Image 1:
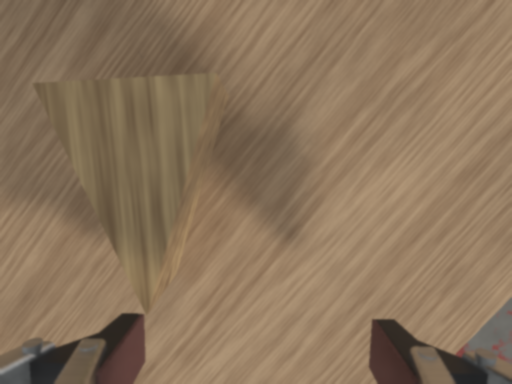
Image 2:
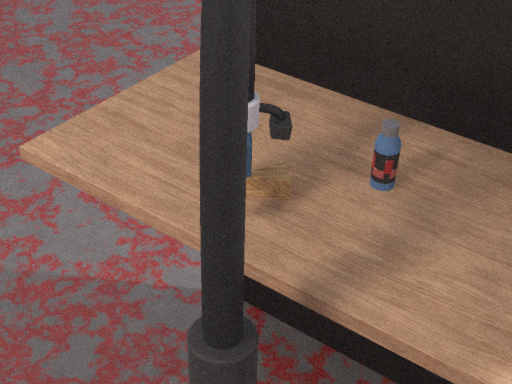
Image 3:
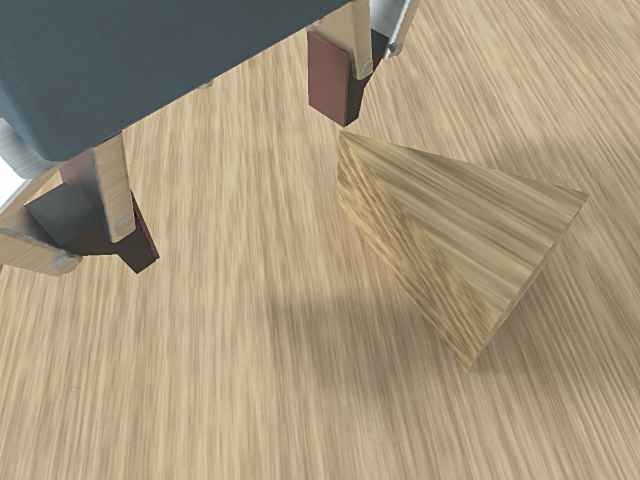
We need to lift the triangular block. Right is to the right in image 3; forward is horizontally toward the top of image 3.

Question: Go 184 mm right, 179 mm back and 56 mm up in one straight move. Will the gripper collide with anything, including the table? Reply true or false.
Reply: true
